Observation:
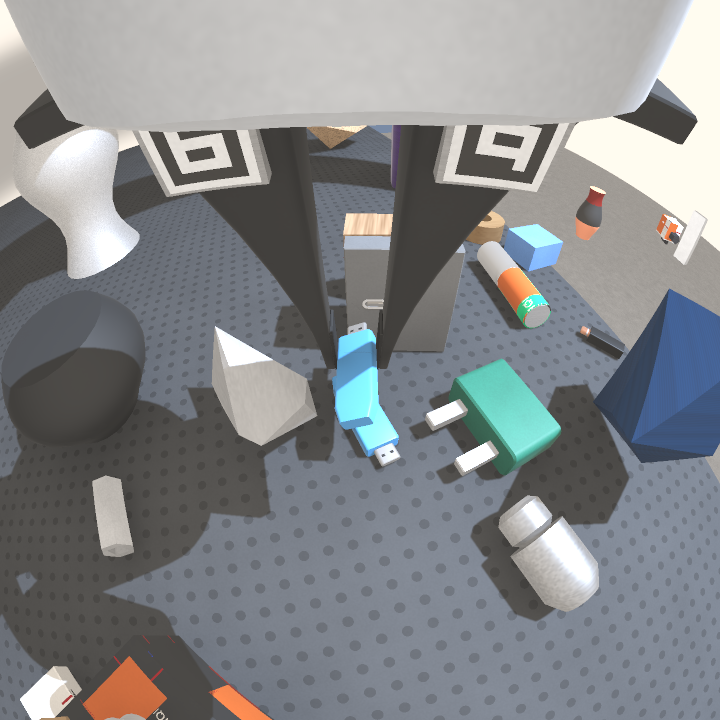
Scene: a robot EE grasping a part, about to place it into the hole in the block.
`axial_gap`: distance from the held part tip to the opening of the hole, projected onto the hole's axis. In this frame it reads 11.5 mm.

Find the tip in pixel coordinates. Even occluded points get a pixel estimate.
(357, 326)

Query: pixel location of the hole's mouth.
(375, 304)

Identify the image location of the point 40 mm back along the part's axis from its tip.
(356, 408)

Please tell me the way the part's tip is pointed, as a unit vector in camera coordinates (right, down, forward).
[0.00, -0.75, 0.66]

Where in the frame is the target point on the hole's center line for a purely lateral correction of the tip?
(375, 322)

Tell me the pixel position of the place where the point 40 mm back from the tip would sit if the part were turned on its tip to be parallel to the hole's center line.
(353, 408)

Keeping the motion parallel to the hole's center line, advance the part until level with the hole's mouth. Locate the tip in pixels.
(358, 308)

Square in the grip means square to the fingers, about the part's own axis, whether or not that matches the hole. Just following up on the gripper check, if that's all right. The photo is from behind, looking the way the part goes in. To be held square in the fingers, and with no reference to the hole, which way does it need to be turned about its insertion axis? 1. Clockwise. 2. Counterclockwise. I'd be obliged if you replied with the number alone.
1

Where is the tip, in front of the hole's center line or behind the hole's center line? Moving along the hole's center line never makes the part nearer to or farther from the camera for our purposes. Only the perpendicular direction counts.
behind

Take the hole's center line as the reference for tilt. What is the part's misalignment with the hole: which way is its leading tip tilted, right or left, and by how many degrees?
Left, 1.7 degrees

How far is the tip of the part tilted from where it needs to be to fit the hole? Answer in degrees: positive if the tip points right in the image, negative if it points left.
-1.7°

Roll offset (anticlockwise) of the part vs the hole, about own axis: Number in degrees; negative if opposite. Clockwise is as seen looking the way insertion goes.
21.5

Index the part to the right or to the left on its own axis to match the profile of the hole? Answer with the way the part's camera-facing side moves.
right

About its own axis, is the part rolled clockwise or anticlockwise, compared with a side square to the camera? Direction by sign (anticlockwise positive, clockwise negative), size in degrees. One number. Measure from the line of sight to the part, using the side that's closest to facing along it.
22.7
